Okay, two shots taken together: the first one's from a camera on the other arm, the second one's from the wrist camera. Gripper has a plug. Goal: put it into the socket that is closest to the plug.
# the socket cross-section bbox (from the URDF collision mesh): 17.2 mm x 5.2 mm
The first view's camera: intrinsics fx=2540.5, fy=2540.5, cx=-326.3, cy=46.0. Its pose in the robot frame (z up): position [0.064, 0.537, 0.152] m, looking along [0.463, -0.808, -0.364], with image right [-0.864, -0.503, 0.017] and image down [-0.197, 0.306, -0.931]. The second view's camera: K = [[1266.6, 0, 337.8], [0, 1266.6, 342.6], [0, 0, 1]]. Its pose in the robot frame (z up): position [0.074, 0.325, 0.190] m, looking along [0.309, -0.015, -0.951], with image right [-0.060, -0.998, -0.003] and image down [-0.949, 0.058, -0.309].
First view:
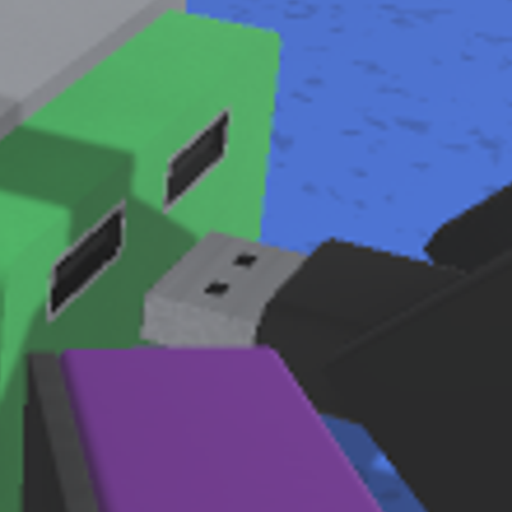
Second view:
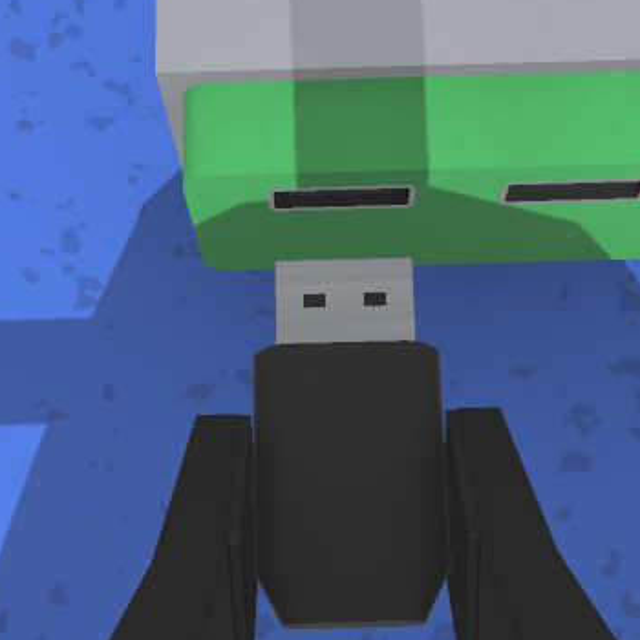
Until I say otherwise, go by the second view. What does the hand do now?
It's lined up and straight, so push it straight in.
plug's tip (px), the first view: (175,282)
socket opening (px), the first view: (87,259)
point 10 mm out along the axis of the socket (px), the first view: (183,284)
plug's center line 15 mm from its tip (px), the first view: (325,323)
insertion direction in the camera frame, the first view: [-0.85, -0.21, 0.49]
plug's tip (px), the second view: (343,265)
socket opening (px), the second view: (341,198)
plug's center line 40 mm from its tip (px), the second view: (353,588)
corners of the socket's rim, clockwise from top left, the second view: (272,191), (410,187), (408,204), (275,208)
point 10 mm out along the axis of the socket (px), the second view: (344,271)
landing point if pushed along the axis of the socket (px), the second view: (341,198)
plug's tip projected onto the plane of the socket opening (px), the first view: (87,259)
